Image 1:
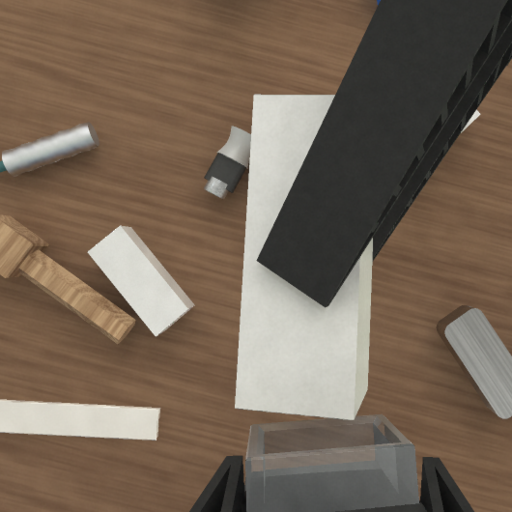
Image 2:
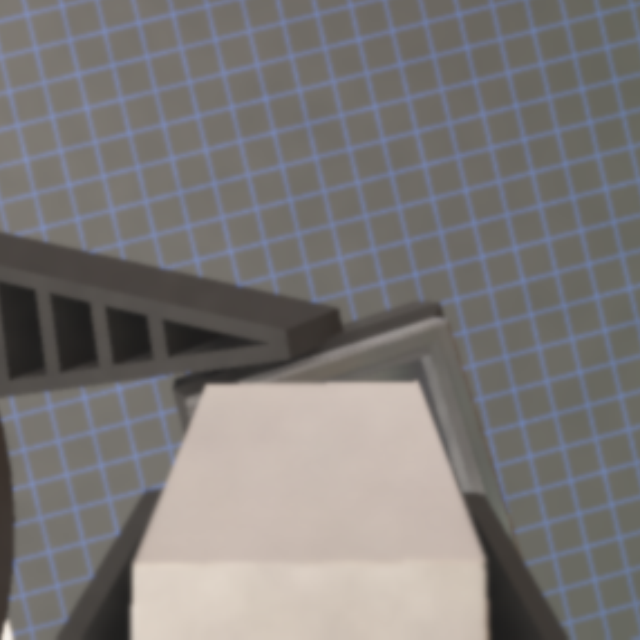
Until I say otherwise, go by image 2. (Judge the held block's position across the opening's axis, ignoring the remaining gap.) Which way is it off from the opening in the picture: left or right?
Left
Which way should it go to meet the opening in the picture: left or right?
Right
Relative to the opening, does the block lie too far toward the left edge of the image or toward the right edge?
It lies too far toward the left edge.
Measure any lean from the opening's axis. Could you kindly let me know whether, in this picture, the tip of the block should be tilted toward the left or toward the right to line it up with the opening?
The tip should be tilted toward the left.
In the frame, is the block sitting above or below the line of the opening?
Above
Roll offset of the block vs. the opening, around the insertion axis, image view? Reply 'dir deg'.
cw 16
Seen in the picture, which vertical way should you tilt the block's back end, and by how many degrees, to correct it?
Up, 7°
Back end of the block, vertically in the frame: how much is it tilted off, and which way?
7°, down
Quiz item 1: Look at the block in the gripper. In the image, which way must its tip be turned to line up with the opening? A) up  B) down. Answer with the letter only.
B
